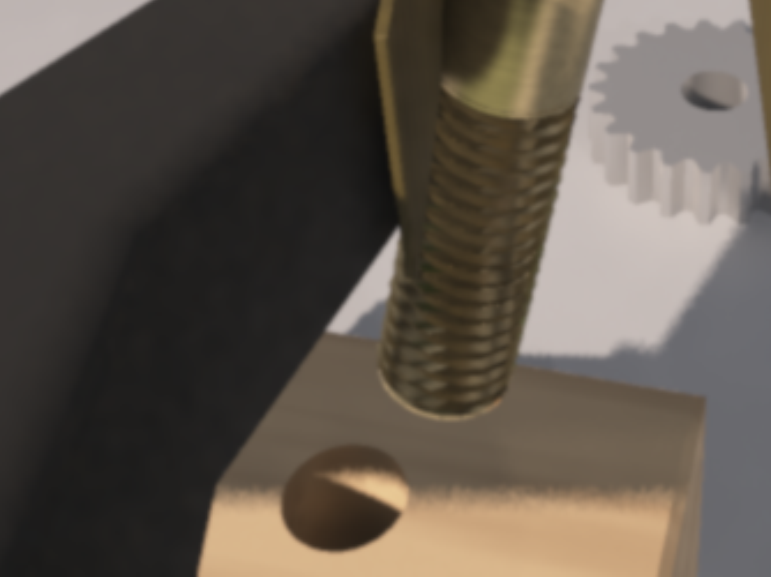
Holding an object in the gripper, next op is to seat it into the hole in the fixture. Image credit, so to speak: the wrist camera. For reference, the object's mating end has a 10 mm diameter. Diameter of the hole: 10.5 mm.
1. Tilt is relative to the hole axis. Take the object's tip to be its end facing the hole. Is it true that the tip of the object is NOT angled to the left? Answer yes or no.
no
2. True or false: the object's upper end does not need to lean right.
true
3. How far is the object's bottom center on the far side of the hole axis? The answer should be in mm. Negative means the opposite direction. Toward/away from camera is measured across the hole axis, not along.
-9
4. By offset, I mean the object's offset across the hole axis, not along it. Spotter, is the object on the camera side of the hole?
Yes
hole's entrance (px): (344, 496)
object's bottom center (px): (444, 368)
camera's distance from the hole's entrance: 13.1 cm
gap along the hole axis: 22 mm
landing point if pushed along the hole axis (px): (459, 569)
